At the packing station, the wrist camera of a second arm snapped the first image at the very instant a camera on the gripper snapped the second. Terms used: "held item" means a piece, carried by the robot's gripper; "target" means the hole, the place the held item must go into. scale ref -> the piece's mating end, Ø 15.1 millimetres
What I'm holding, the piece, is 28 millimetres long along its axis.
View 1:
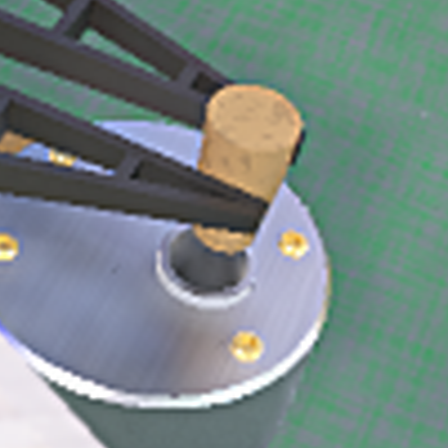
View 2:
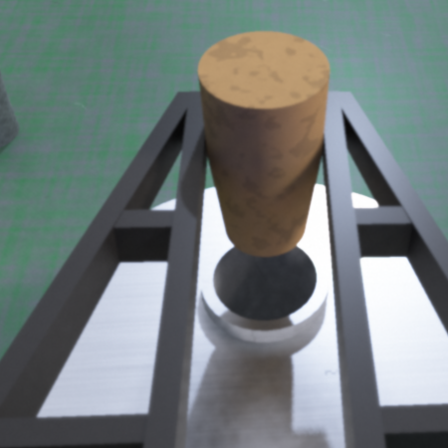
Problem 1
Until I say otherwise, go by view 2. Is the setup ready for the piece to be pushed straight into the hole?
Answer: No. Shift the piece 1.4 mm nearer to the camera. Then push it straight in.
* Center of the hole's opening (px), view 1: (208, 258)
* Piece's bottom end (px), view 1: (224, 227)
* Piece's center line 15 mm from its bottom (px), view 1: (240, 170)
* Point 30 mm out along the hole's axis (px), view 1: (238, 146)
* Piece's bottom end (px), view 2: (265, 225)
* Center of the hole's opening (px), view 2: (265, 276)
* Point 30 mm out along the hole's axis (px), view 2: (264, 123)
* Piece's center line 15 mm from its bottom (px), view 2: (265, 147)
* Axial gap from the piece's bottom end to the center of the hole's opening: 9.7 mm
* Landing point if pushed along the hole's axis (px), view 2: (265, 269)
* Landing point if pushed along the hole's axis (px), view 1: (215, 261)
